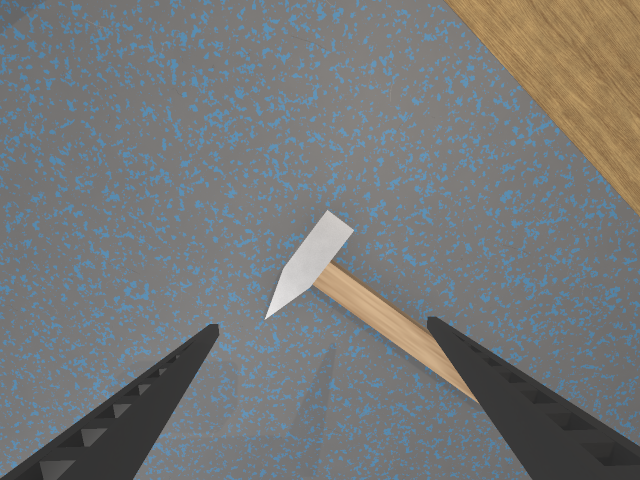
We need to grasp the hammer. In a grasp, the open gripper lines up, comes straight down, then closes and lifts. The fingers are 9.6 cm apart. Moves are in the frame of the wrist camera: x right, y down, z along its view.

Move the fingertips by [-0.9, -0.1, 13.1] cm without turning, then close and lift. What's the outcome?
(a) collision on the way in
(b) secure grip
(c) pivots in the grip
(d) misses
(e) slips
e

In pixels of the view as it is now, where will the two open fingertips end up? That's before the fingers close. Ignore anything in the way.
[260, 283] and [362, 279]

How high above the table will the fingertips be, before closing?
1.6 cm
